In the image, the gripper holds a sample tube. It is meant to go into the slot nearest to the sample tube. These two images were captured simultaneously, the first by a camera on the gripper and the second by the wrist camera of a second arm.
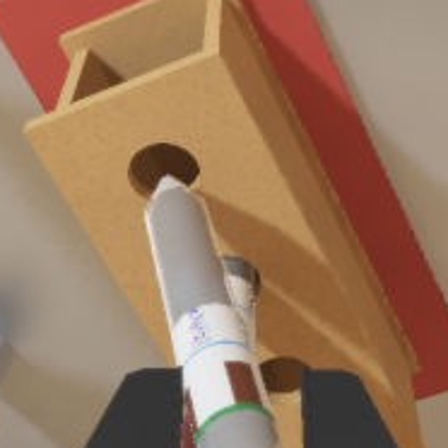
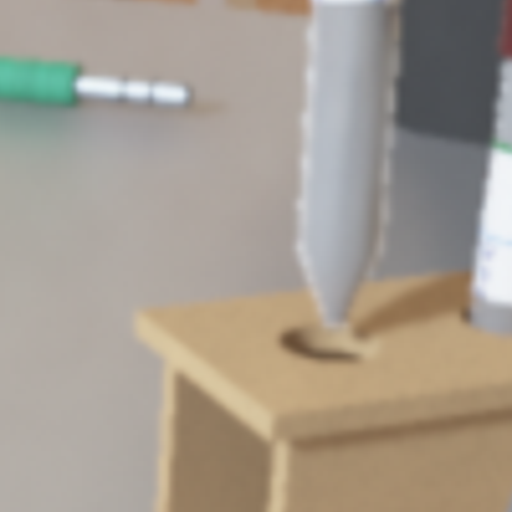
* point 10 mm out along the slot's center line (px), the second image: [338, 263]

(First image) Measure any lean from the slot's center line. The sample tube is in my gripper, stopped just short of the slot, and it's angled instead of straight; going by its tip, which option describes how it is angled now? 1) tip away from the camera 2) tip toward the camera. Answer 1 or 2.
1

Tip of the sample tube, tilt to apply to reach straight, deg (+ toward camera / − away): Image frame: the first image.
2°
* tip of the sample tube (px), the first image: [167, 182]
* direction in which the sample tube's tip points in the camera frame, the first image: [-0.23, -0.39, 0.89]
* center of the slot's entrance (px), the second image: [330, 342]
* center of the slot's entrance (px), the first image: [164, 174]
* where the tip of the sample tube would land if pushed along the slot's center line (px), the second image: [334, 341]
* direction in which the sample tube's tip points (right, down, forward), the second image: [-0.02, 0.96, 0.27]
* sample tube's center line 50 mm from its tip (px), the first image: [227, 403]

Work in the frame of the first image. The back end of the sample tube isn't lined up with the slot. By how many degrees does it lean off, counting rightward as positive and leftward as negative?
+13°

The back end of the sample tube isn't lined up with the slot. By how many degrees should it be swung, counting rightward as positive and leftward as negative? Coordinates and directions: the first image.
-13°
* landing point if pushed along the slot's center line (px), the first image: [168, 176]
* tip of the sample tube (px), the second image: [335, 328]
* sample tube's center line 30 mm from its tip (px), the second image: [352, 69]

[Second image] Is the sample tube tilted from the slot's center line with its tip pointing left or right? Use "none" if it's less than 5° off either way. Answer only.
none

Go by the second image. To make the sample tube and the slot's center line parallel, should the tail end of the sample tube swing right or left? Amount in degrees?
right, 2°

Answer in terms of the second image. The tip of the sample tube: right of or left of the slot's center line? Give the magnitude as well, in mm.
right, 0.4 mm

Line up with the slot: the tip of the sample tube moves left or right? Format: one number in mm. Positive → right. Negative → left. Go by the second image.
-0.4
